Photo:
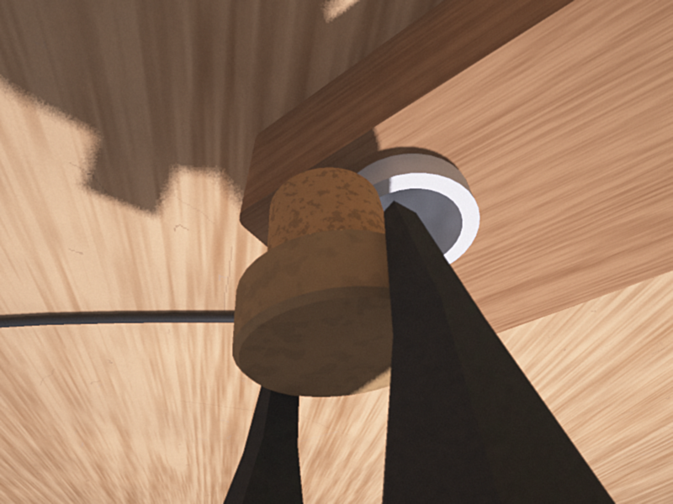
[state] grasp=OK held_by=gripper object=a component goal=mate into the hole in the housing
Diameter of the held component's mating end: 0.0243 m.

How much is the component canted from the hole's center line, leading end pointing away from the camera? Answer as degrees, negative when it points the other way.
-4

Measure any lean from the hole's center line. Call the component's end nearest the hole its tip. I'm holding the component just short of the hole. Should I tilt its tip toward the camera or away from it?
Away from the camera.

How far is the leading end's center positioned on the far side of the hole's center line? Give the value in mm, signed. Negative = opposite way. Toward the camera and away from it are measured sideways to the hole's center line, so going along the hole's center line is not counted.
-11.0

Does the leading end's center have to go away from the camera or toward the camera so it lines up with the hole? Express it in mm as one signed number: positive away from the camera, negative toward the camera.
11.0

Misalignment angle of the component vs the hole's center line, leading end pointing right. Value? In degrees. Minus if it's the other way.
-3

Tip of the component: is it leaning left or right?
Left.

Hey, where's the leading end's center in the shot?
[325, 212]

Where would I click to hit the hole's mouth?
[407, 232]

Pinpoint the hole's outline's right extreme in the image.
[462, 225]

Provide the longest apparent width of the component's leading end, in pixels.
111

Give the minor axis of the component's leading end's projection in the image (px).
80

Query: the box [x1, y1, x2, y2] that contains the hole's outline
[353, 188, 462, 269]

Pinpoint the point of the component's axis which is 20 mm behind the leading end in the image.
[335, 290]

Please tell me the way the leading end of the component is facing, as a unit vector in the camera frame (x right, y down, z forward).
[-0.10, -0.75, 0.65]

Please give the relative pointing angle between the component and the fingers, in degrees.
8

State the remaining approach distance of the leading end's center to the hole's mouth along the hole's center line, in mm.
2.3 mm

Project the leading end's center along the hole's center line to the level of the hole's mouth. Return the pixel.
[325, 205]

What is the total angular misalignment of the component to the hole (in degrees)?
6
